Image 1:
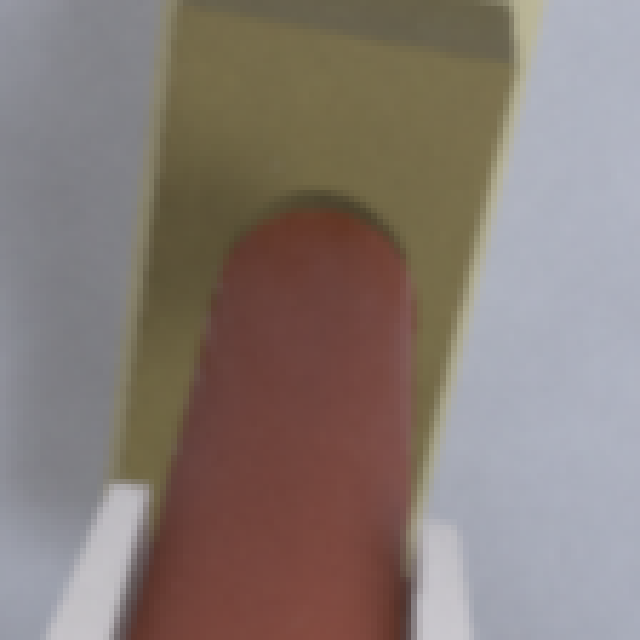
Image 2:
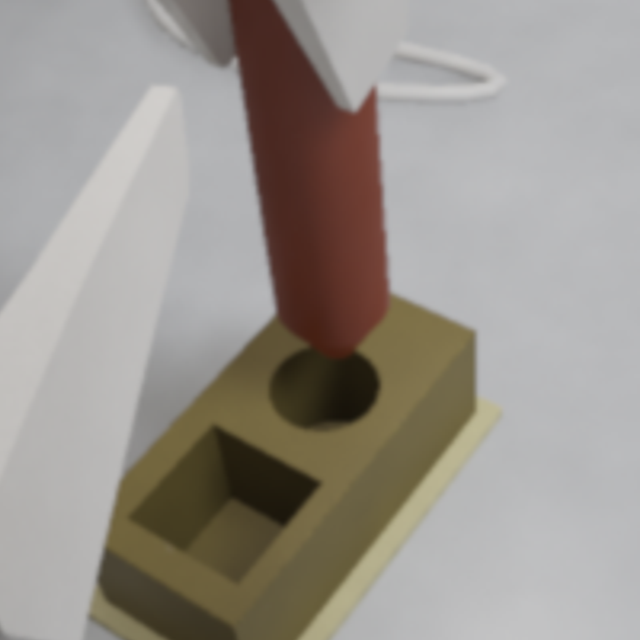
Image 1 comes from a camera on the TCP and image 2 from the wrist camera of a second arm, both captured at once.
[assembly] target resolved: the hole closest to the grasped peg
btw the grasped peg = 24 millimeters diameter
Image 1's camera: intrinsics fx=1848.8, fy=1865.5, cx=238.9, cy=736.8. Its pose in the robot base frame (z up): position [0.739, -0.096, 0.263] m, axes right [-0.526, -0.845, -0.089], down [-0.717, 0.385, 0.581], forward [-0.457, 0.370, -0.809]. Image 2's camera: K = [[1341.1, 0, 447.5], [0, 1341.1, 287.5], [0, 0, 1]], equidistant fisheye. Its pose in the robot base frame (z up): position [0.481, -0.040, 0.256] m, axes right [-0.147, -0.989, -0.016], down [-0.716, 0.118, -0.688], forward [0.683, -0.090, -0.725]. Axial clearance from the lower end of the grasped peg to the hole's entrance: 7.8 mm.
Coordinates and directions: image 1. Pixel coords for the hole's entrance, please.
(315, 282)
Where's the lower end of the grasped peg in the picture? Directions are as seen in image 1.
(321, 262)
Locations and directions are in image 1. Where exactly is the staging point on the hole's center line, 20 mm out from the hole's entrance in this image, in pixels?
(305, 346)
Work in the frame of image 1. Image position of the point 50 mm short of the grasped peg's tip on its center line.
(295, 446)
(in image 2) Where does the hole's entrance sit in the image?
(324, 386)
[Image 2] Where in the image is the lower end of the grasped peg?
(337, 345)
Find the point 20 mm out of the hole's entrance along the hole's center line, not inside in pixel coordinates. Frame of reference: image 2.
(316, 324)
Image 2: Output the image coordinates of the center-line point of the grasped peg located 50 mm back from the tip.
(317, 169)
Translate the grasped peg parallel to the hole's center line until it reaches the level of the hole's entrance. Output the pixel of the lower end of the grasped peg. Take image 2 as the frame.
(340, 369)
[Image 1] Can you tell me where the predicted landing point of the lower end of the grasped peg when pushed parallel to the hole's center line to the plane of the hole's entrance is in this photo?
(324, 239)
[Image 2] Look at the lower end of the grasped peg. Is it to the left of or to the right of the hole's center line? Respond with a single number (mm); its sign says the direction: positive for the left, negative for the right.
-4
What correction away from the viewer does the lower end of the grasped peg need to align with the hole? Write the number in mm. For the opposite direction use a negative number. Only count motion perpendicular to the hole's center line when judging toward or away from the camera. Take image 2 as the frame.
-4
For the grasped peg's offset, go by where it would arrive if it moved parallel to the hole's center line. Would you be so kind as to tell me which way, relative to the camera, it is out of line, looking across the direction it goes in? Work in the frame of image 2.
Away from the camera
